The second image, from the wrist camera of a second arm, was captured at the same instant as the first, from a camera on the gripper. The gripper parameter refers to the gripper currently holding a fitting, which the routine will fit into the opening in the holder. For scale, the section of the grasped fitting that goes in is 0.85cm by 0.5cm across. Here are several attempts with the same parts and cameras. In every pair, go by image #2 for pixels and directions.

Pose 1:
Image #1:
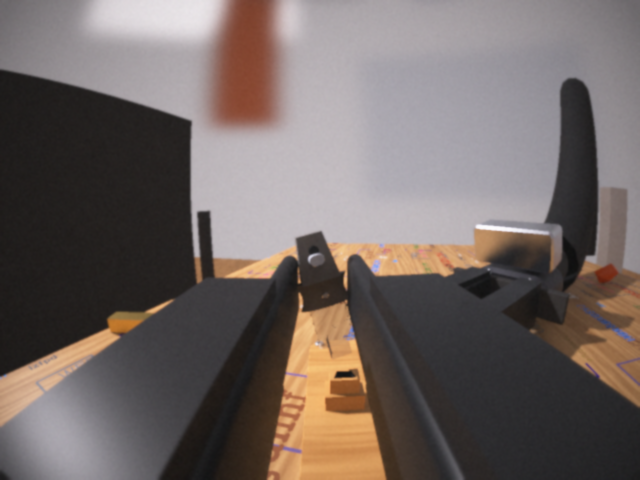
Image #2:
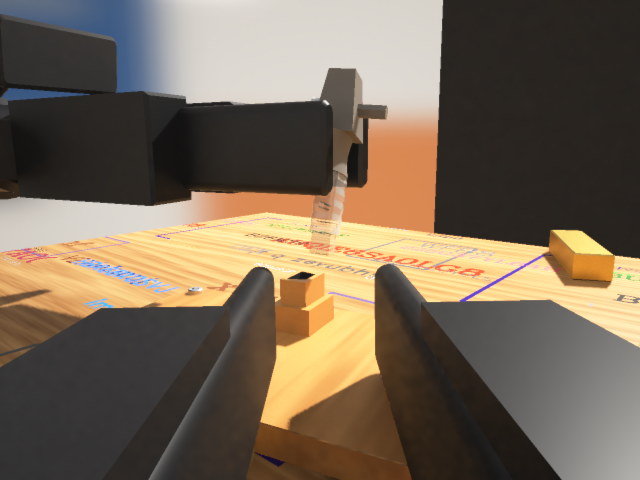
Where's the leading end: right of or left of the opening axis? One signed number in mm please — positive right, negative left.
+5.5
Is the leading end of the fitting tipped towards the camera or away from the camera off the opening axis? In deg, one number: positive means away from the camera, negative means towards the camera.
-11
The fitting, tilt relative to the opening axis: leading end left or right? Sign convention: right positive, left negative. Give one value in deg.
-8
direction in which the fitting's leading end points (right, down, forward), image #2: [-0.13, 0.99, 0.00]
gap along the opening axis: 6.4 mm

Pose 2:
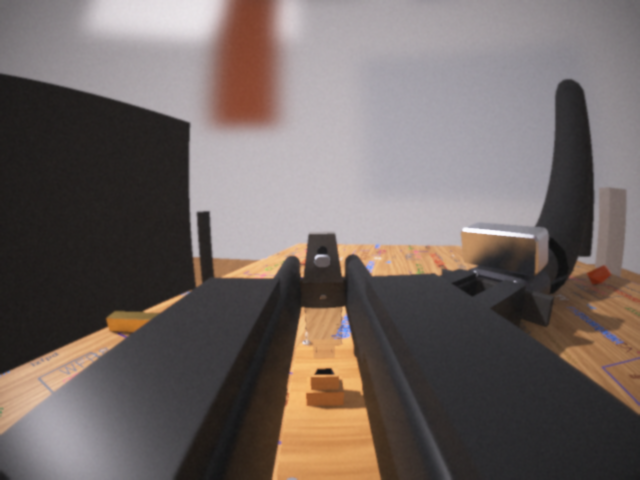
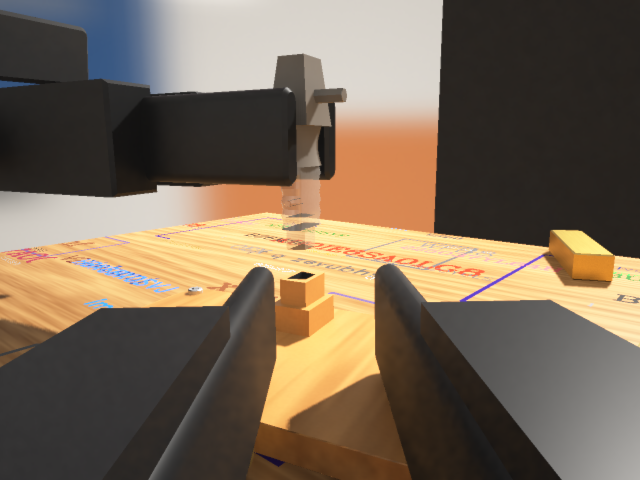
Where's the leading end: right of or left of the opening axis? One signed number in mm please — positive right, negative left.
0.0
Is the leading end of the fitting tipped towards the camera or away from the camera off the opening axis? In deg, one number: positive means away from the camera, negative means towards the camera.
0
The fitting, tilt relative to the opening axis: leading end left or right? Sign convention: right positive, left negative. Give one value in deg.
0
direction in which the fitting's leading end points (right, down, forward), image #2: [0.01, 0.98, 0.19]
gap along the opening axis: 8.1 mm
